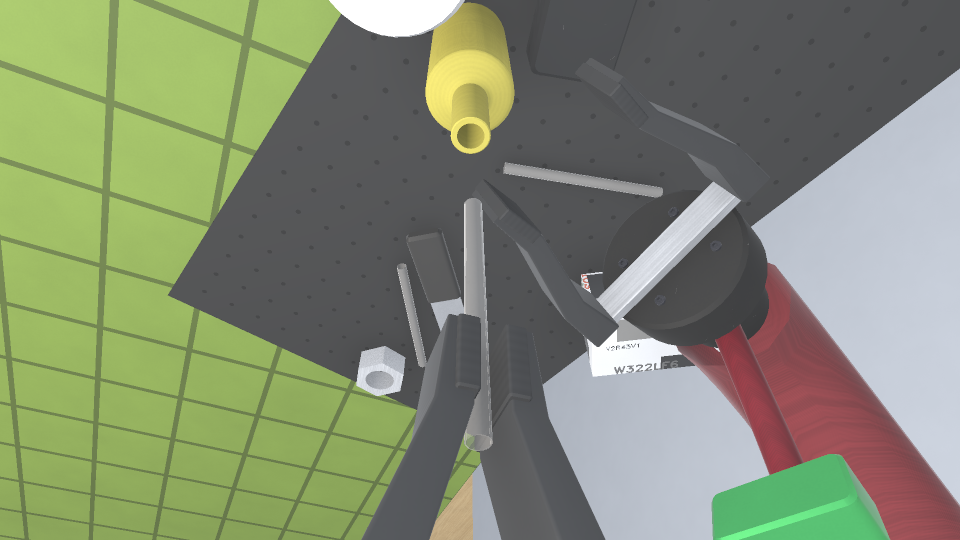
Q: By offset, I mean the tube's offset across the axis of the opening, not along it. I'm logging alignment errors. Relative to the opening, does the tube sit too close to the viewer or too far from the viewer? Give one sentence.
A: It sits too far from the viewer.
